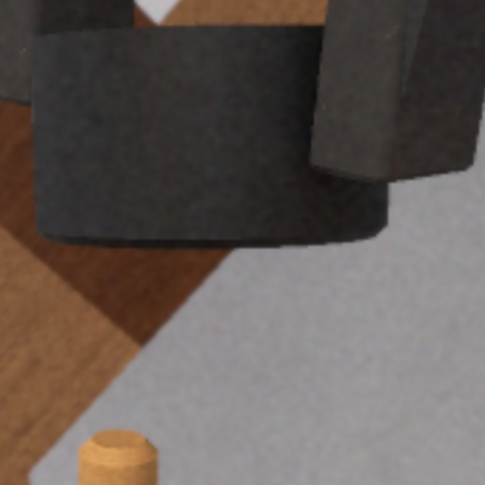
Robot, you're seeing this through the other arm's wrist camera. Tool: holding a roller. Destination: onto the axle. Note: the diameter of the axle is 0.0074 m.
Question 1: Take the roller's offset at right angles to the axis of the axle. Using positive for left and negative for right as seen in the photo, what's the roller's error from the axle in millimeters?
-7.6 mm
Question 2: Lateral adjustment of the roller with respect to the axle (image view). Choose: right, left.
Left
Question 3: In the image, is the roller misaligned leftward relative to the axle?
No
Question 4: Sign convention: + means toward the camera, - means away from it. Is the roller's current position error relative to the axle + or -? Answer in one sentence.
The error is -.
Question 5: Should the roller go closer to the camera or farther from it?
Closer
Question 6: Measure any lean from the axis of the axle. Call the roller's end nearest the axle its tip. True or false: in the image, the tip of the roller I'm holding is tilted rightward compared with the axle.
True
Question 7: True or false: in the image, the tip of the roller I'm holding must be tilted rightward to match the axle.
False
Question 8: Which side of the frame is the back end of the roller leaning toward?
Left
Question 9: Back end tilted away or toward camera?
away
